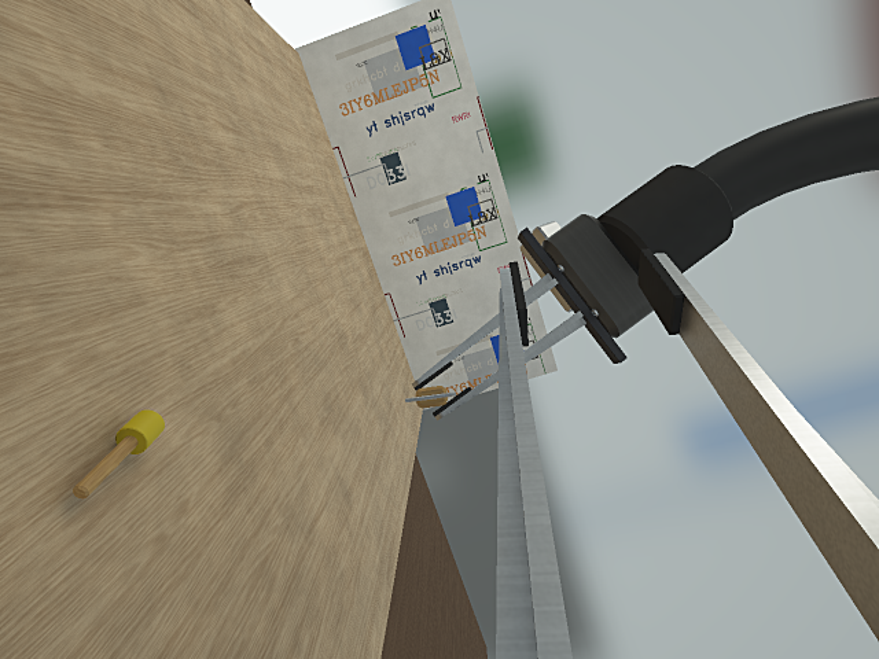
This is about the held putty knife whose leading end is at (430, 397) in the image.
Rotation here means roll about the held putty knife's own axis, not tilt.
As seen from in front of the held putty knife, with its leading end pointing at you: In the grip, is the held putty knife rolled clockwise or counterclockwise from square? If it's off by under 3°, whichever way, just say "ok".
Clockwise
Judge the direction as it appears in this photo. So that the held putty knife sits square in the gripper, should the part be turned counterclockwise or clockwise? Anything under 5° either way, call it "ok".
Counterclockwise
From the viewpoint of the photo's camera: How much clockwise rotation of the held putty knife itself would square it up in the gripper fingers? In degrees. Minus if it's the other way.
-28.2
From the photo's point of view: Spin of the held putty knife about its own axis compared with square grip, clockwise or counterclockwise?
Clockwise
